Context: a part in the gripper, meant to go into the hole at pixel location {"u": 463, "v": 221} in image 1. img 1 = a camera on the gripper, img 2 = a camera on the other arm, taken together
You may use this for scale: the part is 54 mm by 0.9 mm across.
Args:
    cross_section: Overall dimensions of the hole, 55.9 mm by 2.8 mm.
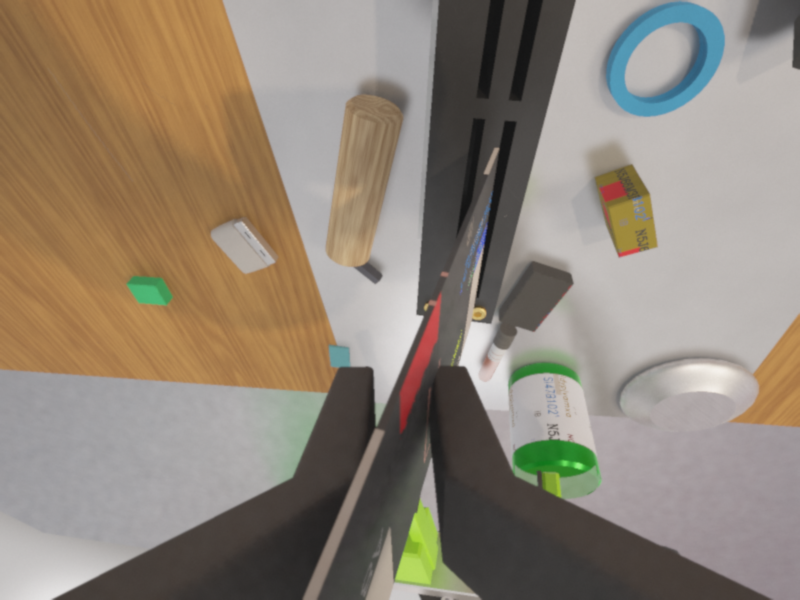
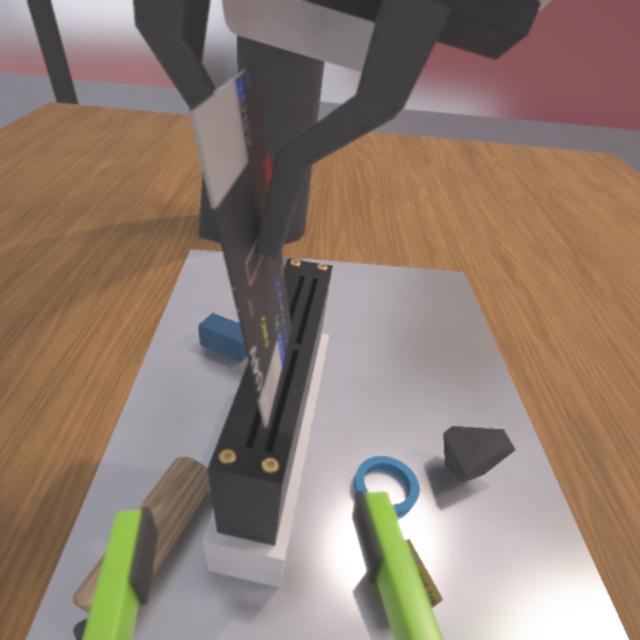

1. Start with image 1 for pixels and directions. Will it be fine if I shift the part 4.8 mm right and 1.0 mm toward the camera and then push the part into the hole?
No. That move goes the wrong way. Tilt the part's tail end 11° right, pivoting on its leading end. Shift the part 4.8 mm left and 1.0 mm toward the camera. Then guide it straight in.
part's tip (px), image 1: (480, 251)
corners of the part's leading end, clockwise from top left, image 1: (494, 153), (498, 154), (471, 322), (468, 321)
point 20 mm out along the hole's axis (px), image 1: (461, 266)
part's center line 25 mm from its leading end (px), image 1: (459, 317)
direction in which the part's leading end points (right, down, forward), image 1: [0.32, -0.64, 0.70]
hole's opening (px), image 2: (266, 391)
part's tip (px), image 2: (279, 372)
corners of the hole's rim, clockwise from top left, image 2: (277, 346), (283, 347), (252, 448), (244, 447)
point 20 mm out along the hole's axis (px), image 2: (267, 354)
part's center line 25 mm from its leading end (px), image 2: (269, 315)
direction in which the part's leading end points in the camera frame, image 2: [0.13, 0.69, 0.72]
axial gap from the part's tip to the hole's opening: 12.5 mm
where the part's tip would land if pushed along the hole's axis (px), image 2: (277, 394)
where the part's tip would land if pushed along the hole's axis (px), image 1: (480, 224)
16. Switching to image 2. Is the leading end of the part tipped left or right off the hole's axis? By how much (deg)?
right, 11°
